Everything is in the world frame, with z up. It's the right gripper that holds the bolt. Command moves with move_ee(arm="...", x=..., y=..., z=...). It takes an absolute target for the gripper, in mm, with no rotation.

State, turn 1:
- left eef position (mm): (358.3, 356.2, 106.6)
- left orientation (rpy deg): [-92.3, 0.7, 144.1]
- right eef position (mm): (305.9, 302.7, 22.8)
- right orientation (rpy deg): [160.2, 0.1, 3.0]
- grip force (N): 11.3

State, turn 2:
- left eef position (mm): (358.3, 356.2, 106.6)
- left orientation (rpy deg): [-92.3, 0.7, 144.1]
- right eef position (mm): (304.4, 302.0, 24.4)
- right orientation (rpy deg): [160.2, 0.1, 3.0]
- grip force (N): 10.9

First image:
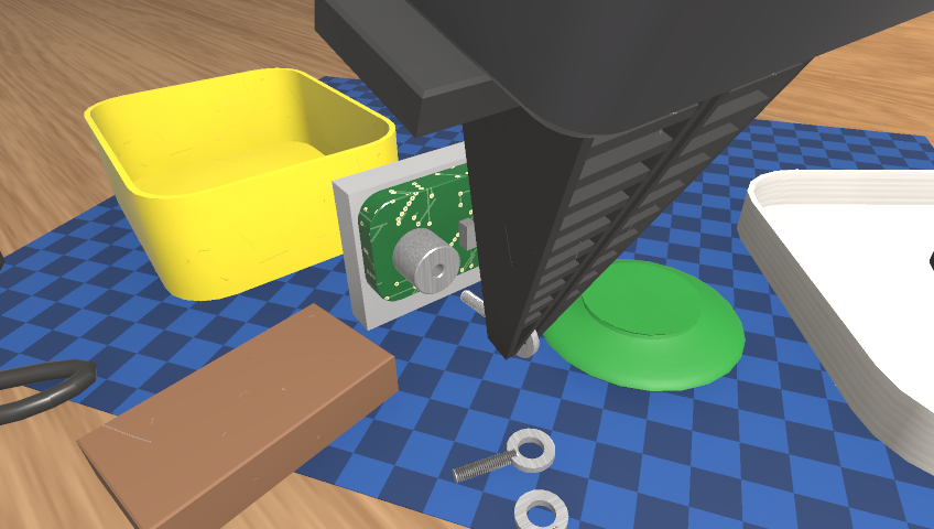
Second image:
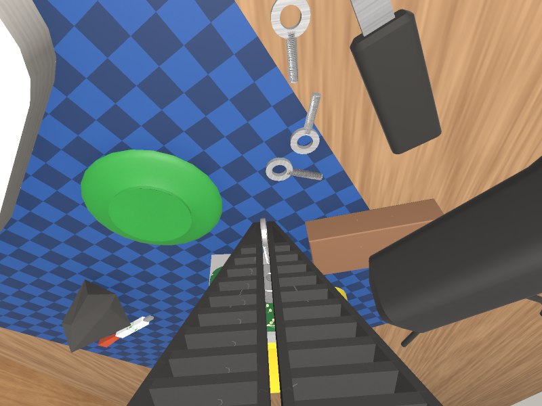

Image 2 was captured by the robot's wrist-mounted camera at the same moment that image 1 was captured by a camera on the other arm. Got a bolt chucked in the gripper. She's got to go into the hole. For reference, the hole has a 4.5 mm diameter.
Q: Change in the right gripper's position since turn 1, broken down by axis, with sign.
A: (-1.5, -0.7, 1.6)

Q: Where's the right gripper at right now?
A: (304.4, 302.0, 24.4)

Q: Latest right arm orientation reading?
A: [160.2, 0.1, 3.0]

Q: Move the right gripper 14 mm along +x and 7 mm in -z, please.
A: move_ee(arm="right", x=318.4, y=302.0, z=17.4)
